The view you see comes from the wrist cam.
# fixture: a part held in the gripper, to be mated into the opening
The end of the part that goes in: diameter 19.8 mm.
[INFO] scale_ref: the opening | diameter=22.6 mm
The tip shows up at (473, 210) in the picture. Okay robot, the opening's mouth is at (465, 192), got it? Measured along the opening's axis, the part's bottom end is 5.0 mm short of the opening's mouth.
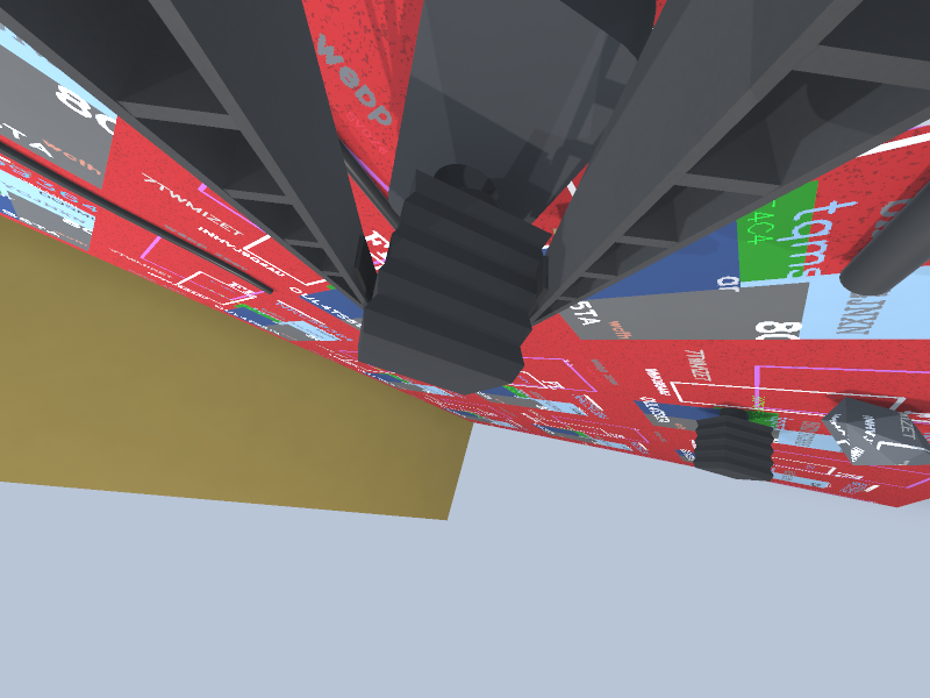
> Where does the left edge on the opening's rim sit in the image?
(432, 179)

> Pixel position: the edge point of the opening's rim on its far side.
(458, 213)

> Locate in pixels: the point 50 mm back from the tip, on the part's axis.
(431, 350)

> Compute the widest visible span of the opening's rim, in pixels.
69 px

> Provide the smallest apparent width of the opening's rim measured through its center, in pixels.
48 px

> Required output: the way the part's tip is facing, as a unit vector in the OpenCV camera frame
[0.25, -0.92, 0.29]

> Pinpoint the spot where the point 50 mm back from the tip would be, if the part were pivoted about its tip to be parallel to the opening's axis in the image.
(427, 349)

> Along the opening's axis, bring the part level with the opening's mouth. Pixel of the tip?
(477, 198)

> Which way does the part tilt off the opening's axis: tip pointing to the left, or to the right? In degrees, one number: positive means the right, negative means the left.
-1.4

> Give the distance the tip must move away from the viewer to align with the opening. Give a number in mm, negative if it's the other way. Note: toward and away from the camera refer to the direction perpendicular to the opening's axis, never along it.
0

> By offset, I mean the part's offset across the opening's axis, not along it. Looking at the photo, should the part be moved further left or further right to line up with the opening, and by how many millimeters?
Further left, 4 mm

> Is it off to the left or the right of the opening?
right
